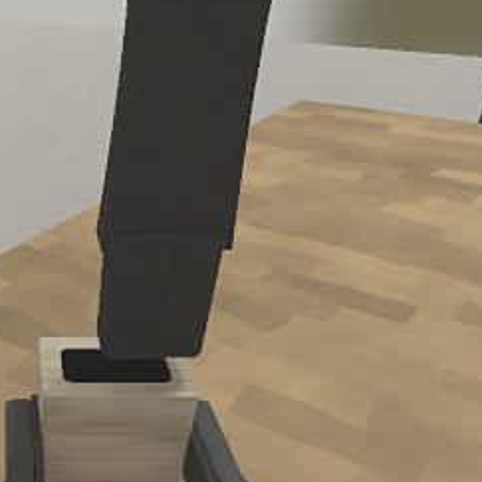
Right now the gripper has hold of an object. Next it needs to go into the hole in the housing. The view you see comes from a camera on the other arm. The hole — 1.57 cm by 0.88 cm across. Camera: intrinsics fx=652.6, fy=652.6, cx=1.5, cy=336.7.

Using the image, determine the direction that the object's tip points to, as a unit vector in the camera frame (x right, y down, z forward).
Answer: [0.02, 0.79, 0.61]

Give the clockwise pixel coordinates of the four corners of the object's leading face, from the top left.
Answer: [97, 330], [188, 328], [199, 357], [103, 359]

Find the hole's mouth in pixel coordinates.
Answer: [114, 364]

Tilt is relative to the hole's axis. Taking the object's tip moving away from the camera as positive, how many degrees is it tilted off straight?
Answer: 4°

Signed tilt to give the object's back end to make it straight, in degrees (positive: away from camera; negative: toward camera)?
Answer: +4°

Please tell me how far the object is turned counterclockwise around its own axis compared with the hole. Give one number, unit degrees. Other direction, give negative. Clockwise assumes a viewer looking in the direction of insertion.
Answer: 0

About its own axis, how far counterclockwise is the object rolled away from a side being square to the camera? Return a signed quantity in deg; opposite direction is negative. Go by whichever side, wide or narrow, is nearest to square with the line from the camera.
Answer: 15

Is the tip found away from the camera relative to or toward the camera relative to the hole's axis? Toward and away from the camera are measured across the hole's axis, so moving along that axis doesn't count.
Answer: away

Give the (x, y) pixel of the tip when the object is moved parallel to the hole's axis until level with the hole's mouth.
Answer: [143, 364]

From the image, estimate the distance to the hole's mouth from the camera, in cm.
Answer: 9.8 cm

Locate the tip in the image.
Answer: [147, 343]
